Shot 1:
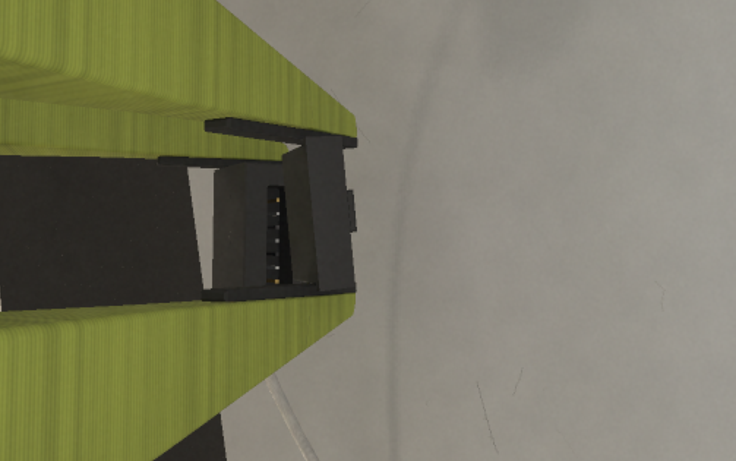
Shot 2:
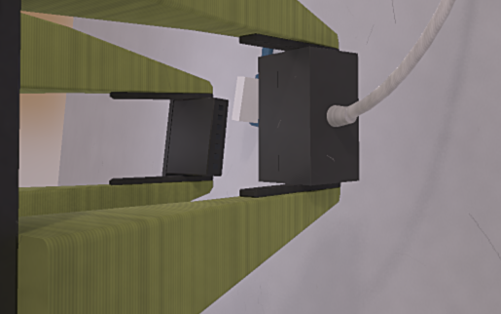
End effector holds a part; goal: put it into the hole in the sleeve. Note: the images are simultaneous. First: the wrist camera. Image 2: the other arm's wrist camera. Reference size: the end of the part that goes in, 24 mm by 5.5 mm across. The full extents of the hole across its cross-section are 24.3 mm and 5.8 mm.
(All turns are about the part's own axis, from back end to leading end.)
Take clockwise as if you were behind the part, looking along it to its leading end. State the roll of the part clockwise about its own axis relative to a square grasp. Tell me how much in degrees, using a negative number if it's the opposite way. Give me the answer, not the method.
-6
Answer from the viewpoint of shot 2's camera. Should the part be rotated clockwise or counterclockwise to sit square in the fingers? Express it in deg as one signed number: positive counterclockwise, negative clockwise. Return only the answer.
+6
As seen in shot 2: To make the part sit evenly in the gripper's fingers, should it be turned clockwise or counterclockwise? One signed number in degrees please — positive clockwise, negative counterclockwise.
-6
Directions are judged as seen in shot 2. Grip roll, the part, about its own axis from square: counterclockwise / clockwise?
Clockwise
